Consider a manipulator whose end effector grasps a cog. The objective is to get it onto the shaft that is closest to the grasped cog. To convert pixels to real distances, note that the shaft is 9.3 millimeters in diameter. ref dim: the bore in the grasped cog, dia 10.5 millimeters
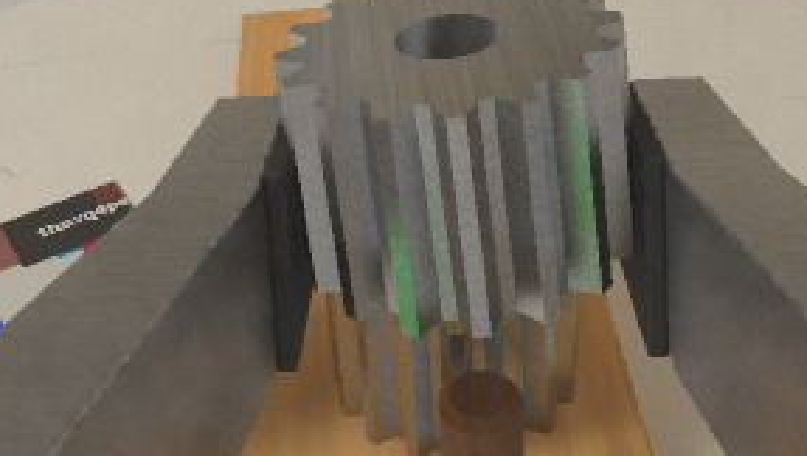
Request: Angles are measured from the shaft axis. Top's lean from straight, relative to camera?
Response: 7° away from the camera.
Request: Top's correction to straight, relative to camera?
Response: 7° toward the camera.
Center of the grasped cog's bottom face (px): [471, 234]
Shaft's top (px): [479, 393]
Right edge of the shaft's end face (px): [511, 392]
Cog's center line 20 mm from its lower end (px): [449, 57]
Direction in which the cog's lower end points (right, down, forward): [0.12, 0.94, 0.31]
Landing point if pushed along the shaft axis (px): [478, 385]
